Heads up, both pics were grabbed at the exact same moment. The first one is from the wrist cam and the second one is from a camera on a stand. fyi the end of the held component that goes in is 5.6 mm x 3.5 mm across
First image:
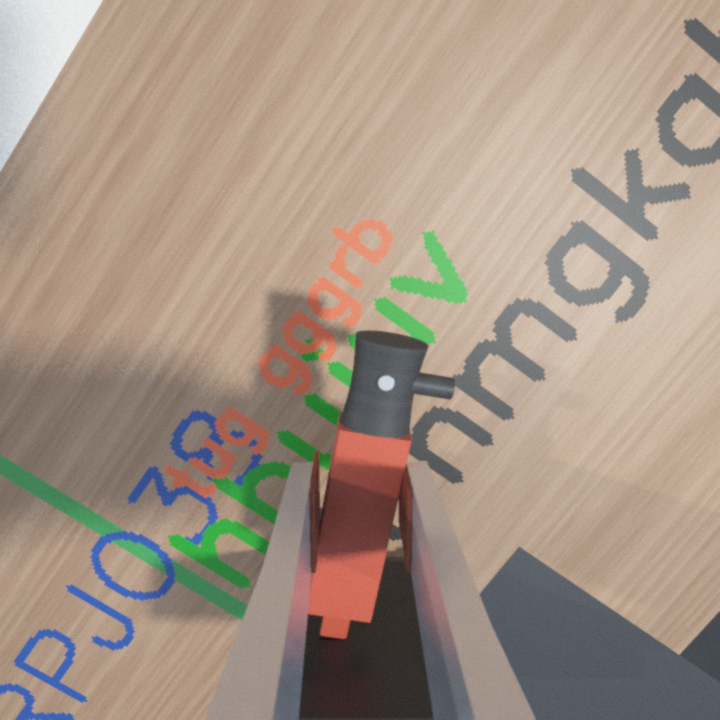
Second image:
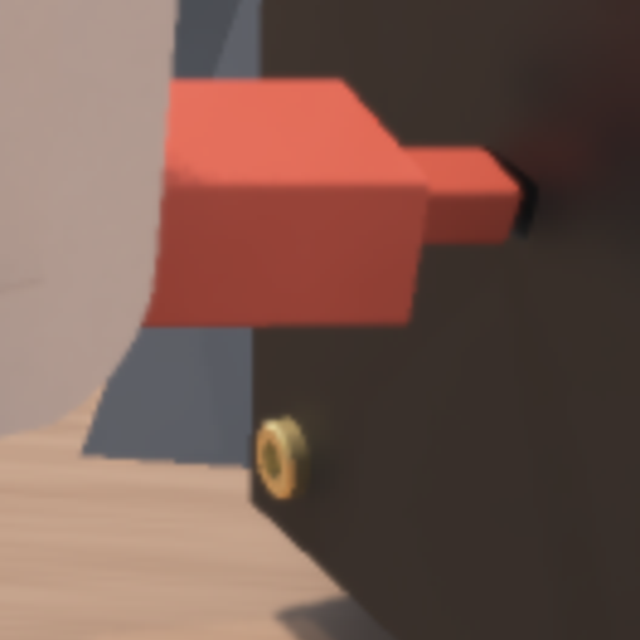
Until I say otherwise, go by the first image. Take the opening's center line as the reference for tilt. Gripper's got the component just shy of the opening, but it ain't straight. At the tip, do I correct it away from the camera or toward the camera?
Toward

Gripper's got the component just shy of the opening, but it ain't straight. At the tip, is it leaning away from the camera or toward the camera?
Away

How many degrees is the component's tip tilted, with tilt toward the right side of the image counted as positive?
-8°

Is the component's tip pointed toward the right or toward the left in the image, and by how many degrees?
Toward the left, 8°
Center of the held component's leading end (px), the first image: (333, 631)
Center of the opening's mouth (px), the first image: (333, 634)
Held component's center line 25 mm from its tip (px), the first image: (353, 530)
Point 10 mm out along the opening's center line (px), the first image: (334, 591)
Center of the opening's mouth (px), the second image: (509, 196)
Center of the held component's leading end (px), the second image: (497, 199)
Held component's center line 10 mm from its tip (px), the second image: (315, 200)
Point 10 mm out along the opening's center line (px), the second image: (336, 231)
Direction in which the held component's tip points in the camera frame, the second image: [0.92, 0.05, 0.39]
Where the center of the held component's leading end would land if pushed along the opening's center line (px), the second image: (509, 197)
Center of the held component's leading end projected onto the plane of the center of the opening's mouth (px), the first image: (333, 634)

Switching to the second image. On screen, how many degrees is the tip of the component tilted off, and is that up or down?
10°, down

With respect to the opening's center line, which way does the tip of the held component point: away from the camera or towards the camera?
Towards
